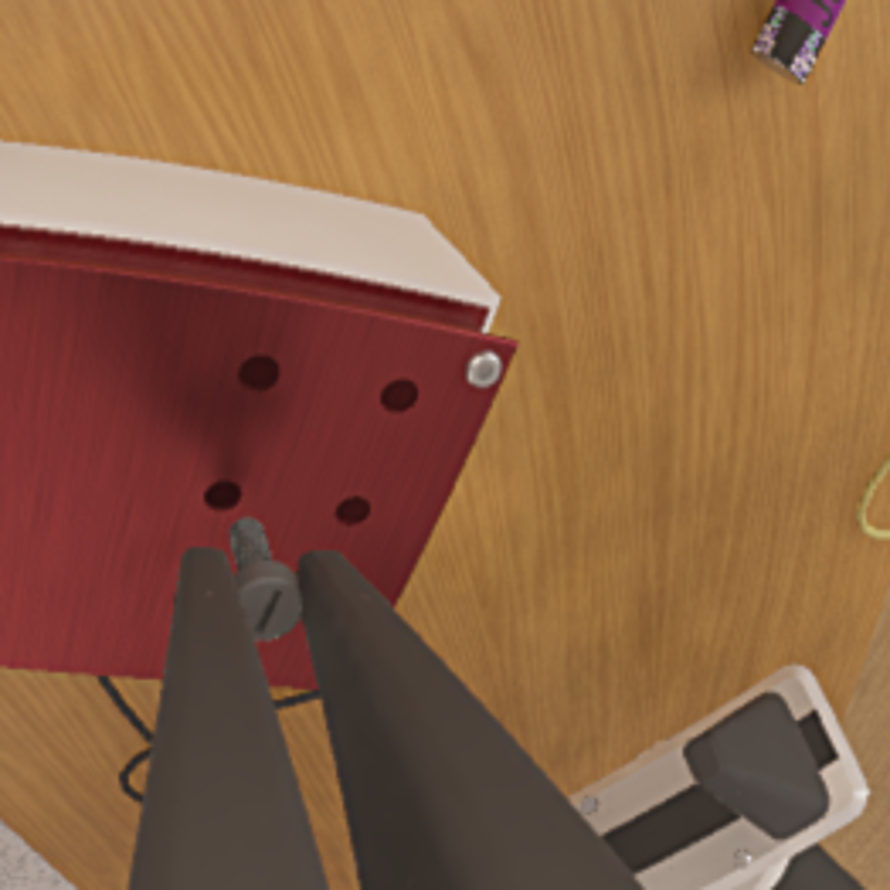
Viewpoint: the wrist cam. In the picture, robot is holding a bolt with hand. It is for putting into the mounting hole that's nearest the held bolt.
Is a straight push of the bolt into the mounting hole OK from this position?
Not yet. Tilt the bolt's tail end 10 degrees farther from the camera, pivoting on its tip. Shift the bolt 2.3 mm left and 2.8 mm closer to the camera. Then slide it straight in.
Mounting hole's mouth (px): (222, 496)
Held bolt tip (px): (245, 532)
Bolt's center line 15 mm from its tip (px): (259, 582)
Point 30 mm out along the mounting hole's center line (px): (251, 622)
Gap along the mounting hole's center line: 7.2 mm
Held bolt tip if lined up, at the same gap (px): (229, 523)
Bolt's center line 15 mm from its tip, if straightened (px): (260, 595)
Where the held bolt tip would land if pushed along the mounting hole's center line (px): (238, 505)
